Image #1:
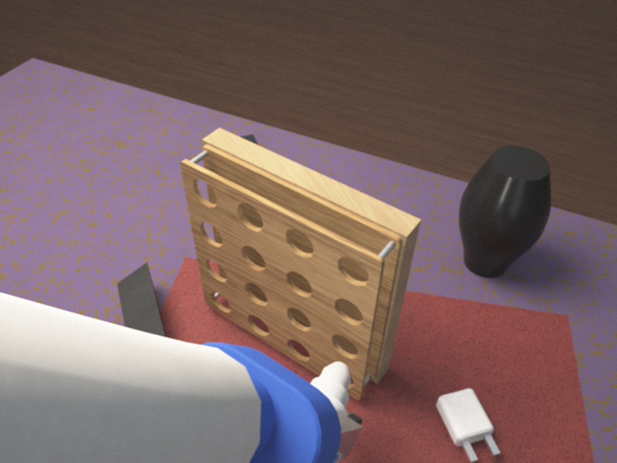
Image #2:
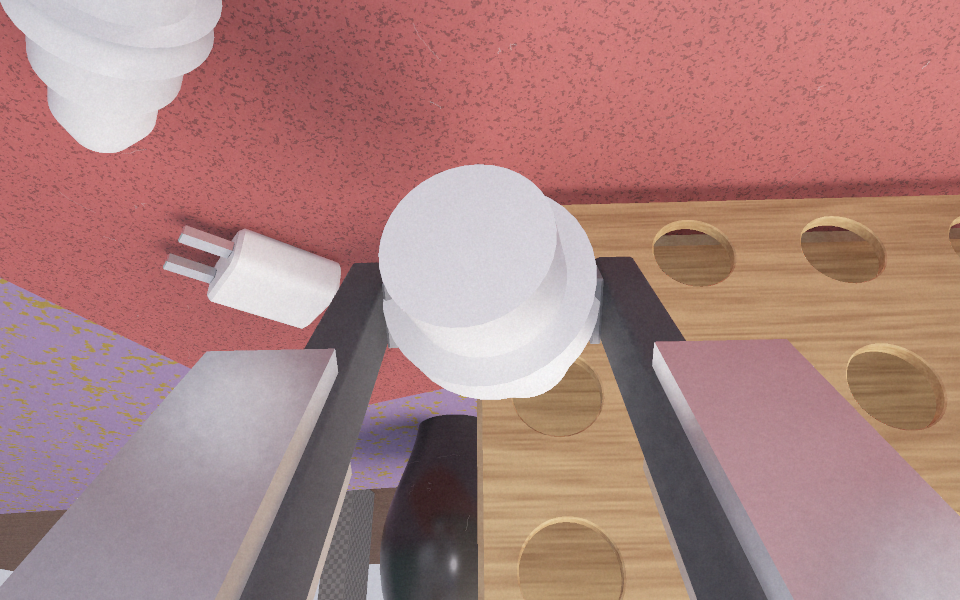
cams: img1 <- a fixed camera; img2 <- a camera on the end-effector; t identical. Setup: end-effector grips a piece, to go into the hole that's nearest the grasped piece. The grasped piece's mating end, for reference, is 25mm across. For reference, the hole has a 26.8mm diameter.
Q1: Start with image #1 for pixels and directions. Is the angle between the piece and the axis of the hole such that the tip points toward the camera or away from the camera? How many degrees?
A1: 11° away
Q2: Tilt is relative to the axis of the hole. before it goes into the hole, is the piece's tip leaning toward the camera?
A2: no
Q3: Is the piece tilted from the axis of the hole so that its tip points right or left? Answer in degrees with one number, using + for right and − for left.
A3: -9
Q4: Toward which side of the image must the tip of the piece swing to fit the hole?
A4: Right
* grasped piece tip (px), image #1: (340, 368)
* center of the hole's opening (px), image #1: (344, 346)
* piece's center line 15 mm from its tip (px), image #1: (334, 381)
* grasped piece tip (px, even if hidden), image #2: (529, 361)
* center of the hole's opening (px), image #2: (557, 391)
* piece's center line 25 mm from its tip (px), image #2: (512, 329)
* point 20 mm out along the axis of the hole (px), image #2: (562, 362)
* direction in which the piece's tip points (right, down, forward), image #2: [0.23, 0.39, 0.89]
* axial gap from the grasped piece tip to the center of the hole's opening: 19.7 mm
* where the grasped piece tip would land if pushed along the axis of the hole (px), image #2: (527, 390)
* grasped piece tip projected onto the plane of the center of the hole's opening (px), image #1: (353, 352)
